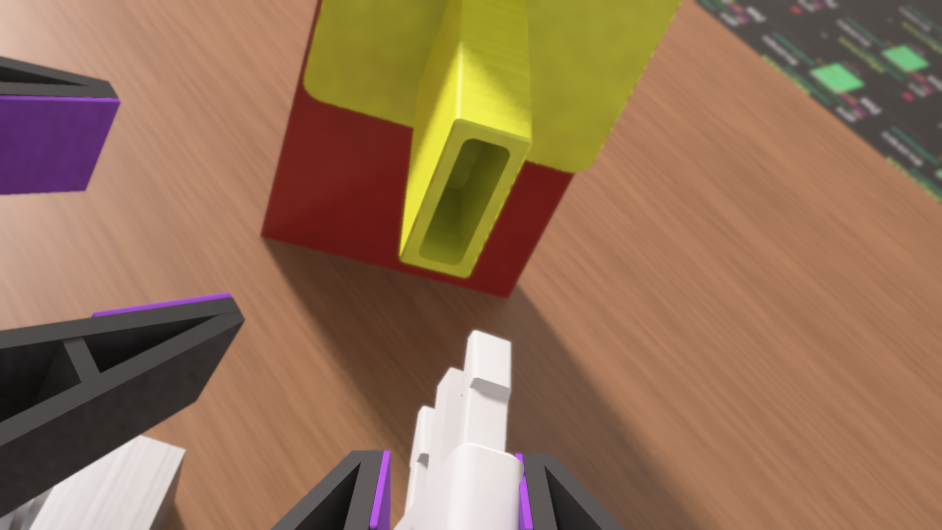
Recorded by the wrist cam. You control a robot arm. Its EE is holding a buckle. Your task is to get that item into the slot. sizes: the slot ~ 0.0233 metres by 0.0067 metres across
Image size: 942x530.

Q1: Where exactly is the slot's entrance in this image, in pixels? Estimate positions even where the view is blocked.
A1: (462, 205)
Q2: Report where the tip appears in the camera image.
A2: (462, 380)
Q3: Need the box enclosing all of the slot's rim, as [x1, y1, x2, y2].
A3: [418, 139, 509, 264]
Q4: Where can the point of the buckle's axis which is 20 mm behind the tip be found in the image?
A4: (449, 515)
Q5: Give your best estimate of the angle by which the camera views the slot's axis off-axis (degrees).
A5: 40.4°
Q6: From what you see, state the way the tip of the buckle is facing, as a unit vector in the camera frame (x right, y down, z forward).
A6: [0.07, -0.70, 0.71]
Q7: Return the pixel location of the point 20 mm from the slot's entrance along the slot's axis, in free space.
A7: (457, 309)
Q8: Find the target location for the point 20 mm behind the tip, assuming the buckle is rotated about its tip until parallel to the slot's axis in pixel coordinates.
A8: (458, 515)
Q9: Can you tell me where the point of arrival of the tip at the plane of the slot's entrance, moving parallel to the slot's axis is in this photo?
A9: (466, 259)
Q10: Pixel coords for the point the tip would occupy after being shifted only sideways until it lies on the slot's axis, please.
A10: (457, 326)
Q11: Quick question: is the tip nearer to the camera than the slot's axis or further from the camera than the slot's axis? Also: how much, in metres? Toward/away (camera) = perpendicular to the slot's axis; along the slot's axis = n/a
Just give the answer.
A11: Further, 0.0104 m
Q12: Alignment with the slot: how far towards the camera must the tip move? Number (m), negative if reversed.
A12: 0.0104
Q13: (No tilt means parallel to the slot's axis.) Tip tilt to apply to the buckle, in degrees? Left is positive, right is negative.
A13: +2.9°
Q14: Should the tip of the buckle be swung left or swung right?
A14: It should be swung left.
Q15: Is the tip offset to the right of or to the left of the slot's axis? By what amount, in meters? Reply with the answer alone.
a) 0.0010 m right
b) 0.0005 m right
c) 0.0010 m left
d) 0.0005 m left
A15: a
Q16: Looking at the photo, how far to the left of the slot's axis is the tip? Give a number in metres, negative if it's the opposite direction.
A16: -0.0010
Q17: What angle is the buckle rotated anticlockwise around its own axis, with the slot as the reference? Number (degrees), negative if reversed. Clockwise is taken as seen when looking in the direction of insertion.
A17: -4.4
